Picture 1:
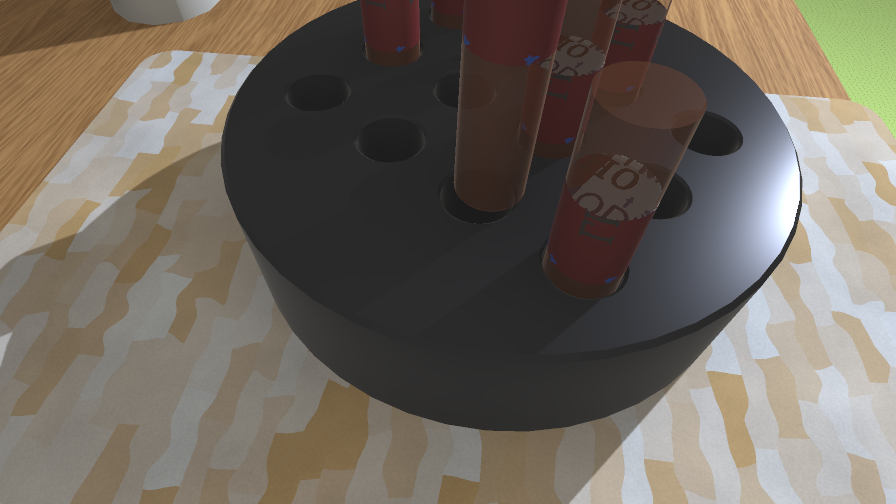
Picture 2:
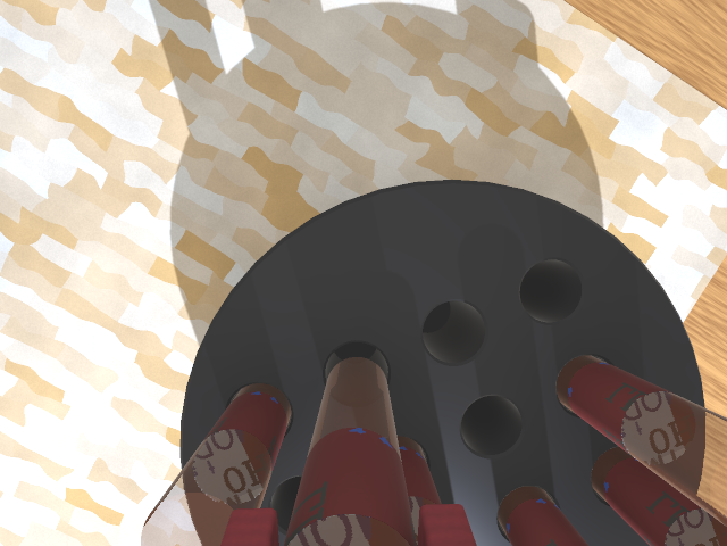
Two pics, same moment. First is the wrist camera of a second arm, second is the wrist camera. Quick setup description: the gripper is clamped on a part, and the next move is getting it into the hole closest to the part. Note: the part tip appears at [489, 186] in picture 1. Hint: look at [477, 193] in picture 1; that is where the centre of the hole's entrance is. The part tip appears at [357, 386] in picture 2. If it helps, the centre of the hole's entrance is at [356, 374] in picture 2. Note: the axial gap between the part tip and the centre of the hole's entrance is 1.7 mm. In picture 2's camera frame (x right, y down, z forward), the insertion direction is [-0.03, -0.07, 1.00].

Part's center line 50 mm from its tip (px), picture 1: [508, 48]
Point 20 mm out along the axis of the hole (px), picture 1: [482, 146]
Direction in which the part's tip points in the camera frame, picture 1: [-0.03, 0.58, 0.81]
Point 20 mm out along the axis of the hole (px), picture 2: [358, 396]
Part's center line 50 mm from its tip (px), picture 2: [353, 467]
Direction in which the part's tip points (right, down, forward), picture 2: [0.01, -0.06, 1.00]
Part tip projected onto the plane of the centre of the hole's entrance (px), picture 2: [356, 384]
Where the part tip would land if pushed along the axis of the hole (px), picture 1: [488, 190]

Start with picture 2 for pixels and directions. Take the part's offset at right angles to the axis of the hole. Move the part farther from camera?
No

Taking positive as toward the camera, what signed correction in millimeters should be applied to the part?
+4.1 mm

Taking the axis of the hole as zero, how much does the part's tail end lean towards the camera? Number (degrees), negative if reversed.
1

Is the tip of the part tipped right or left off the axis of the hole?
Right

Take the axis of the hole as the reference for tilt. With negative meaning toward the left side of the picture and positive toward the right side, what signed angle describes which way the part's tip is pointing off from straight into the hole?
+2°
